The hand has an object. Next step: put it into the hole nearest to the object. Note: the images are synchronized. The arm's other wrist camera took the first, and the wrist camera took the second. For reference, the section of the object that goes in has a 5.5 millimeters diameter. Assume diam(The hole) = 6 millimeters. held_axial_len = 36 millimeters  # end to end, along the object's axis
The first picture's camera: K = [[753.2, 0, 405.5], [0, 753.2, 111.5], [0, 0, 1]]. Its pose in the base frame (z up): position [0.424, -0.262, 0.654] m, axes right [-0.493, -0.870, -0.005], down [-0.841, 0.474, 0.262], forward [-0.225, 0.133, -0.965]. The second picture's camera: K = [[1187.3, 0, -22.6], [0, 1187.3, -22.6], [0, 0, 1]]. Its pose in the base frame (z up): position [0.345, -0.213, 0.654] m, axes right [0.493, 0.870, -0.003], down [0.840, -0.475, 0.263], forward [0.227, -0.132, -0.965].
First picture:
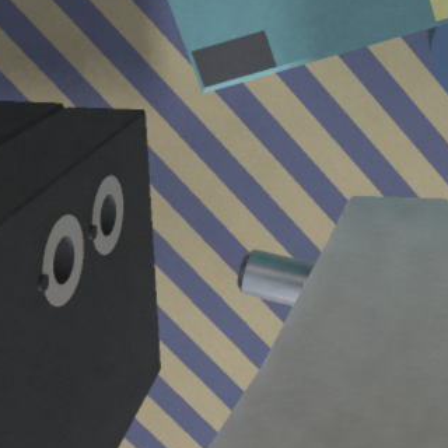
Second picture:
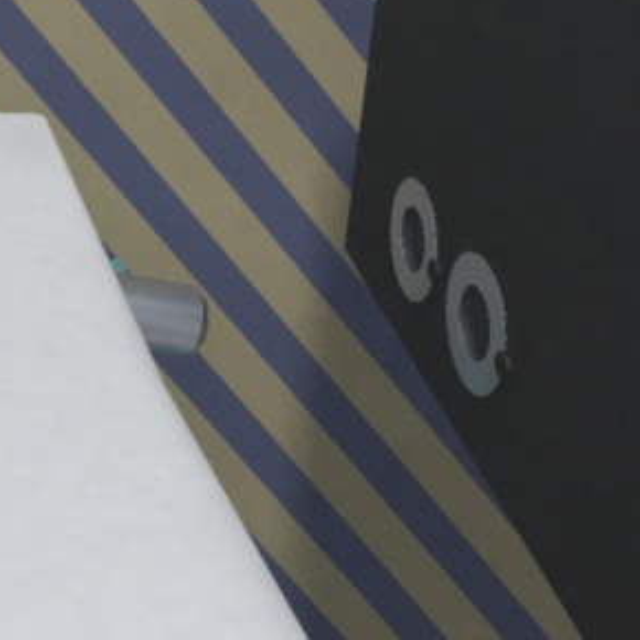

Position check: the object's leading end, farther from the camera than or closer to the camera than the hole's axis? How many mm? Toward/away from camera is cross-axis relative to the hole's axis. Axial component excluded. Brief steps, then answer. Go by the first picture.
The first picture: tip at (242, 269), hole at (63, 260)
The second picture: tip at (200, 322), hole at (474, 323)
Let g be the gap along the axis, d the offset away from the first picture's camera, and s the offset downward in the first picture
s ≈ 0.5 mm
In the first picture it looks 19.9 mm out along the axis: 0.92 g + 0.4 d = 19.9
In the second picture it looks 0.6 mm across the axis (down is positive): -0.85 d - 0.53 s = 0.6
Solving: g = 22.1 mm, d = -1.0 mm
=> 1.0 mm closer
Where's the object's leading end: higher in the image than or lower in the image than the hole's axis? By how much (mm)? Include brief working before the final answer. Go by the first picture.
Tip at (242, 269), hole at (63, 260)
Gap along the axis ≈ 22.1 mm
Pushed straight in, it lands at (59, 264)
Its miss has a component of 4.2 px down in the image
Scale that way ≈ 8.41 px/mm
Offset = 4.2 / 8.41 = 0.5 mm
=> 0.5 mm lower
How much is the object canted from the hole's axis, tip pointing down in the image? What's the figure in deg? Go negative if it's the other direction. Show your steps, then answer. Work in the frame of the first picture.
Tip at (242, 269)
10 mm back along its center line: (322, 288)
If it were straight, that would be at (324, 272)
The difference has a component of 16.1 px down in the image
At about 8.44 px/mm, that's 16.1 / 8.44 = 1.9 mm
Its tail end leans asin(1.9 / 10) = 11° that way, so its tip points up in the image
=> -11
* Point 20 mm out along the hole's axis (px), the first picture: (226, 265)
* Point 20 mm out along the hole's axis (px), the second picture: (224, 315)
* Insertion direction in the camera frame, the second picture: [1.00, 0.03, 0.01]
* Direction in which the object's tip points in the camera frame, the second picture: [0.98, 0.19, 0.12]
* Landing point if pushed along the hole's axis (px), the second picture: (480, 330)
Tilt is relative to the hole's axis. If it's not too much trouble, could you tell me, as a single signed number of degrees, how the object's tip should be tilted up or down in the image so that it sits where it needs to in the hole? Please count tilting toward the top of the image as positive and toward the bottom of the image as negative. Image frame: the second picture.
+7°
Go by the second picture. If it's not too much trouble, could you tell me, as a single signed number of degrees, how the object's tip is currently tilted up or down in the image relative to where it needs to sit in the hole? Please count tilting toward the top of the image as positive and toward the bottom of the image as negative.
-7°
